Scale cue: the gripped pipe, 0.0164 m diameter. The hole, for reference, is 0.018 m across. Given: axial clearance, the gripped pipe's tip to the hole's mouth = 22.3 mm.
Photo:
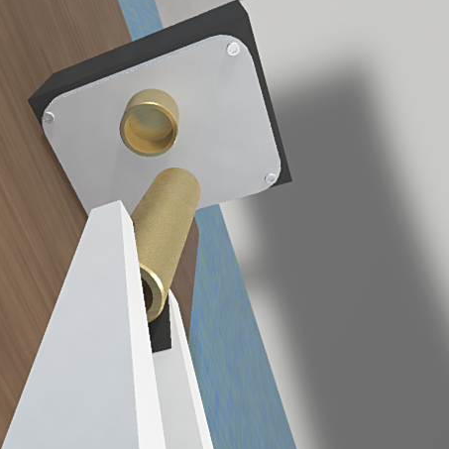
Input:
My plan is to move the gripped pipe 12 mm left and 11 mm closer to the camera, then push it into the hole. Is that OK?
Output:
No. Tilt the gripped pipe's tail end 9 degrees right and 8 degrees farther from the camera, pivoting on its leading end. Then make that move, and slide it straight in.
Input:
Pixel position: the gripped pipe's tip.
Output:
(176, 190)
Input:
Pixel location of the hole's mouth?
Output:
(148, 130)
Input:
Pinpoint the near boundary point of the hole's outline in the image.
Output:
(151, 107)
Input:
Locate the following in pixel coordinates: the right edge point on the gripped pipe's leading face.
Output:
(200, 195)
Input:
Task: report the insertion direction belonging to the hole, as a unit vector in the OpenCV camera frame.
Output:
[0.12, -0.50, 0.86]
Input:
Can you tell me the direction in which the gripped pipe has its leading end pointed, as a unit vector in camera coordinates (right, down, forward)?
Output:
[0.26, -0.35, 0.90]
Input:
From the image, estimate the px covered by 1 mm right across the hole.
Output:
2.7
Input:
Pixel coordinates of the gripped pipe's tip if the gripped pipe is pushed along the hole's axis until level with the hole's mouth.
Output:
(177, 161)
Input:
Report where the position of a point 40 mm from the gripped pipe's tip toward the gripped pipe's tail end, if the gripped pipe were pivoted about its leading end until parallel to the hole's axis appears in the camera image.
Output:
(171, 269)
